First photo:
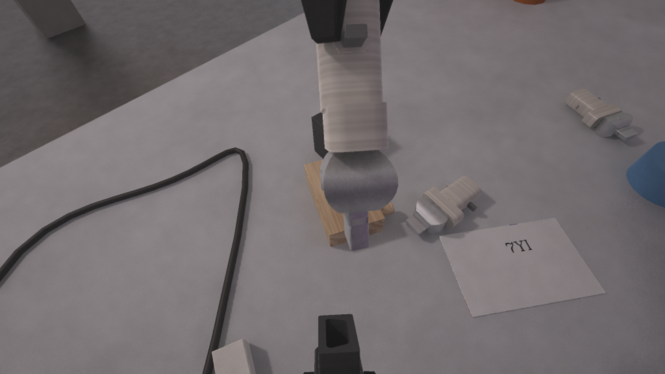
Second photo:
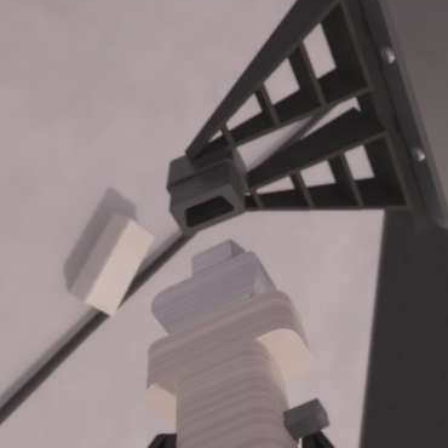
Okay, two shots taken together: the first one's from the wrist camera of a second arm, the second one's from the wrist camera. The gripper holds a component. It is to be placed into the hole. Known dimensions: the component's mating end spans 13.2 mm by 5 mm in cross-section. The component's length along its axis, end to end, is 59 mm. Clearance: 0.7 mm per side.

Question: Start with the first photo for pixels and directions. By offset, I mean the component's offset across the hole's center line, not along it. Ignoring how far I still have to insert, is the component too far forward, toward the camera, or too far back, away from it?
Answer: It's too far forward.

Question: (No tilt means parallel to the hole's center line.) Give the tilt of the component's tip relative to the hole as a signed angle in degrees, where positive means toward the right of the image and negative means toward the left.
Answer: +2°

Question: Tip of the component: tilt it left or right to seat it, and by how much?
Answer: Left by 2°

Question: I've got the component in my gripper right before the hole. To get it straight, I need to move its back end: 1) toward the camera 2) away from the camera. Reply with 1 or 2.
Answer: 2

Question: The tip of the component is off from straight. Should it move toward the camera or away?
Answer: toward

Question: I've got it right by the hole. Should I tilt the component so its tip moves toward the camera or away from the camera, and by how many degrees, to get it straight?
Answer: Tip toward the camera, 4°

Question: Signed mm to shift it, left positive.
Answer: 6.0 mm
